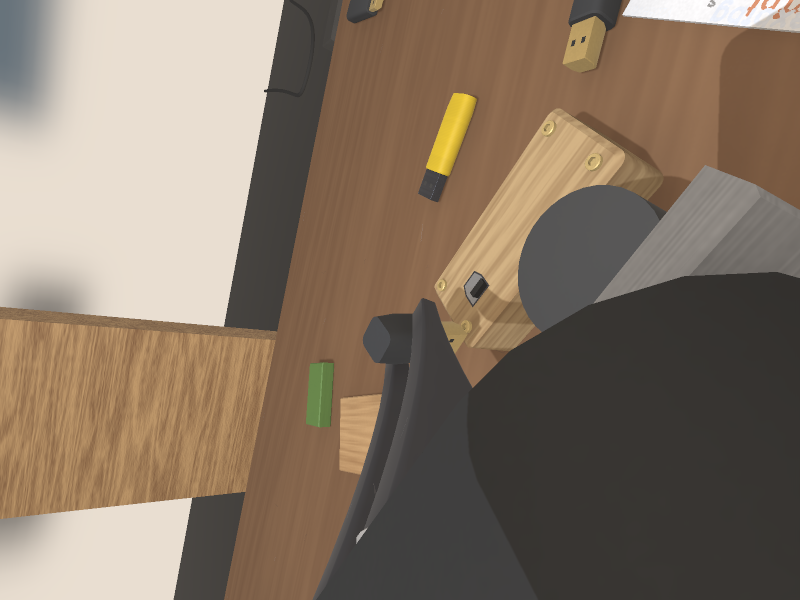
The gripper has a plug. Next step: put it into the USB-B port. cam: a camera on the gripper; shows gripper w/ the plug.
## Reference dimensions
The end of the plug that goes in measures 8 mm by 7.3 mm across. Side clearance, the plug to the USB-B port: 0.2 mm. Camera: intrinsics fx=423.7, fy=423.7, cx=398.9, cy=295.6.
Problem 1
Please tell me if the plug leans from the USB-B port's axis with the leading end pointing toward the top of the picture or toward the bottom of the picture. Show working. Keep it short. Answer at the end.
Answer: Leading end at (454, 336)
20 mm back along its center line: (404, 338)
If it were straight, that would be at (400, 330)
The difference has a component of 6.8 px toward the bottom of the picture
At about 3.62 px/mm, that's 6.8 / 3.62 = 1.9 mm
Its back end leans asin(1.9 / 20) = 5° that way, so its leading end points toward the top of the picture
=> up

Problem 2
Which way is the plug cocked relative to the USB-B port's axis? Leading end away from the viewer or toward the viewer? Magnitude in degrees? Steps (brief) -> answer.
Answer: If it were straight, the plug would be seen about 50° from end-on
It's seen about 43° from end-on
Its back end leans 50 - 43 = 7° toward the viewer, so its leading end points away from the viewer
=> away, 7°

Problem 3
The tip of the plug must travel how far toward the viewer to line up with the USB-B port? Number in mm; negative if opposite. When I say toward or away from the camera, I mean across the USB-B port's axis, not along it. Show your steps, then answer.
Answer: Leading end at (454, 336), USB-B port at (474, 287)
Gap along the axis ≈ 7.4 mm
Pushed straight in, it lands at (472, 338)
Its miss has a component of 5.6 px toward the viewer
Scale that way ≈ 2.17 px/mm
Offset = 5.6 / 2.17 = 2.6 mm
=> -2.6

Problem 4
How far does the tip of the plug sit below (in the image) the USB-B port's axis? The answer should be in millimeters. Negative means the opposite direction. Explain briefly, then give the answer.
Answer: Leading end at (454, 336), USB-B port at (474, 287)
Gap along the axis ≈ 7.4 mm
Pushed straight in, it lands at (472, 338)
Its miss has a component of 50.4 px toward the bottom of the picture
Scale that way ≈ 3.16 px/mm
Offset = 50.4 / 3.16 = 15.9 mm
=> 15.9
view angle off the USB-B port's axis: 48°
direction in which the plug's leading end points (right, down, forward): [0.77, 0.03, 0.64]
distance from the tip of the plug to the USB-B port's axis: 16.1 mm
